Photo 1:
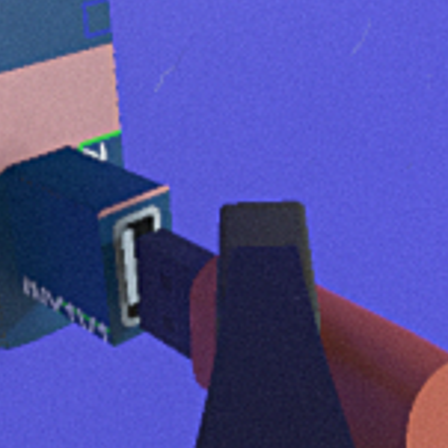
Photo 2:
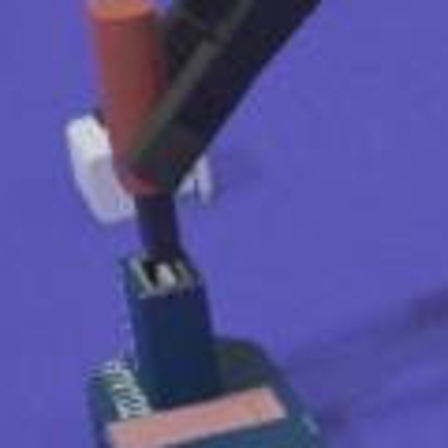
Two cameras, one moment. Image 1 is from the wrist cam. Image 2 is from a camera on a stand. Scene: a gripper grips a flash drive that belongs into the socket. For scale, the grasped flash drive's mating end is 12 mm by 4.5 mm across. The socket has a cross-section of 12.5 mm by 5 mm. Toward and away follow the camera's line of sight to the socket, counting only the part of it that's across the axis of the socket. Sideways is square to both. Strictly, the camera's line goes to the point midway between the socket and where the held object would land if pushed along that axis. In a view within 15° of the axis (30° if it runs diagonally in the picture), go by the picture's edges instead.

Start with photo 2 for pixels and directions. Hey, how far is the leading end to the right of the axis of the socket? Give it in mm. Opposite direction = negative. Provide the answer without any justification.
+0.8
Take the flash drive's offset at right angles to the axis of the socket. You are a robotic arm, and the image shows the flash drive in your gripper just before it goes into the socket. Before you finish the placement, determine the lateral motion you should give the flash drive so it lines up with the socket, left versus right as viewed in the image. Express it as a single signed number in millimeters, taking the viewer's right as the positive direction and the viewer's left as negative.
-0.8 mm
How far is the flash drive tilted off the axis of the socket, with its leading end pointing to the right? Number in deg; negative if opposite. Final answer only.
0
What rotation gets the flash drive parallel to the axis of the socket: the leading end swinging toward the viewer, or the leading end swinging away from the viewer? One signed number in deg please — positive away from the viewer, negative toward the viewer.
+2
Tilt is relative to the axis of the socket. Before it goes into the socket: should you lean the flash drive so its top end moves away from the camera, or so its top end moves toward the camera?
toward
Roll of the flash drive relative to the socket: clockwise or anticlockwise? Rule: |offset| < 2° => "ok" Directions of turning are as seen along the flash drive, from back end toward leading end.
ok
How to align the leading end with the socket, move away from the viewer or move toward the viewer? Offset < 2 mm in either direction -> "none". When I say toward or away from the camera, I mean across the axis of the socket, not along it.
none
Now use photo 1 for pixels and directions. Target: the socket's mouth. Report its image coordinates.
[140, 267]
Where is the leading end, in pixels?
[150, 277]
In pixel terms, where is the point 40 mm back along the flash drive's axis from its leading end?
[434, 440]
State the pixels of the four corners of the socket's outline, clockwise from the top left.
[119, 226], [153, 212], [160, 305], [128, 320]
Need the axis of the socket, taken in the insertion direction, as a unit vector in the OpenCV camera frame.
[-0.68, -0.29, 0.67]
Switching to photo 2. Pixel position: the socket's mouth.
[160, 270]
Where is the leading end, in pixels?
[162, 252]
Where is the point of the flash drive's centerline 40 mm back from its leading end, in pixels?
[119, 5]
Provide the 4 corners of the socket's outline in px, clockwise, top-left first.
[136, 260], [168, 253], [184, 280], [152, 287]
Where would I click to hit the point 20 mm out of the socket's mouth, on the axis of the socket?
[140, 150]
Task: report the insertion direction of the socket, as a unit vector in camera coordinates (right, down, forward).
[0.07, 0.93, 0.35]
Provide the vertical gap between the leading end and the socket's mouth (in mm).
2.8 mm
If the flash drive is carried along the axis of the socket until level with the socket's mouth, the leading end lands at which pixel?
[165, 269]
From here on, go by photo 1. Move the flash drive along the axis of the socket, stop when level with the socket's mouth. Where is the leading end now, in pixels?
[135, 269]
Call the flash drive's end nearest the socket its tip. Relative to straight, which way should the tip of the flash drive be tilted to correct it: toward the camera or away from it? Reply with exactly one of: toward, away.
away
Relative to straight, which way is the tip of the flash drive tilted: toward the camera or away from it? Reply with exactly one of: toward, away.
toward
